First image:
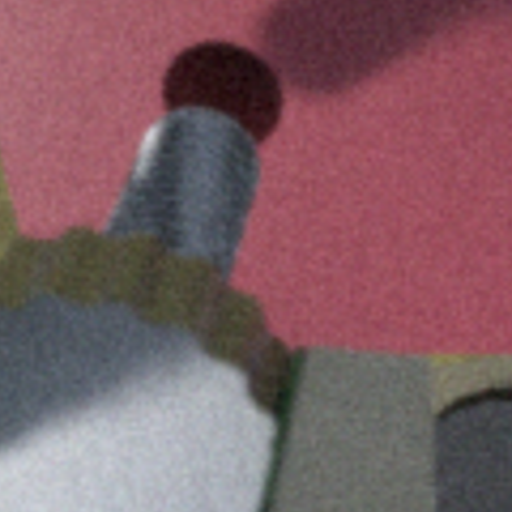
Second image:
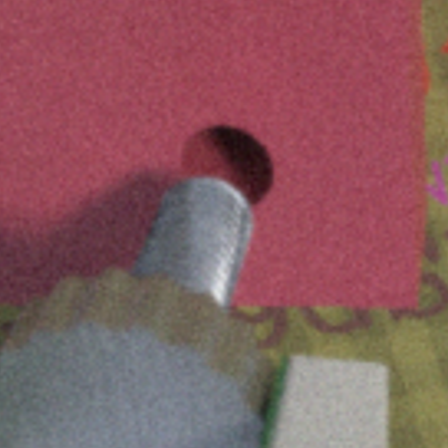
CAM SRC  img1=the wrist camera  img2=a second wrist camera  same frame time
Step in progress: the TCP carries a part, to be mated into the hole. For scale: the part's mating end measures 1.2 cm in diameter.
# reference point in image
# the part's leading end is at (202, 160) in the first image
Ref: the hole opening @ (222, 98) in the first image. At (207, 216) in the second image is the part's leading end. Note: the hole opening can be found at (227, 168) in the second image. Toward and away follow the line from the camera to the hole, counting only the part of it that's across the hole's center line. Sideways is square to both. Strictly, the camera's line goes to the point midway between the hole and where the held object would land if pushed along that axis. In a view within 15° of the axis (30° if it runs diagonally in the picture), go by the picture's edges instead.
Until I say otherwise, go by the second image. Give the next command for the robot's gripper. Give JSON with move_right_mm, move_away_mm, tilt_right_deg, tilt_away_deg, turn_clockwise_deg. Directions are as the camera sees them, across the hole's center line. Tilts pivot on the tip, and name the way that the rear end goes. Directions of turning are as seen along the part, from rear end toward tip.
{"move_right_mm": 0.3, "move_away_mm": 0.0, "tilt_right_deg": 0, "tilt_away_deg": 0, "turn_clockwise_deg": 0}
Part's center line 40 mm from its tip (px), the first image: (107, 415)
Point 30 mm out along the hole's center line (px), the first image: (163, 253)
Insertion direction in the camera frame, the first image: [0.05, -0.64, 0.77]
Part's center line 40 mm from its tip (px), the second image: (134, 414)
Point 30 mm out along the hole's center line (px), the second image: (182, 293)
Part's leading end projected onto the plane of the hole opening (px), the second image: (225, 168)
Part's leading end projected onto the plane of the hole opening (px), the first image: (225, 99)
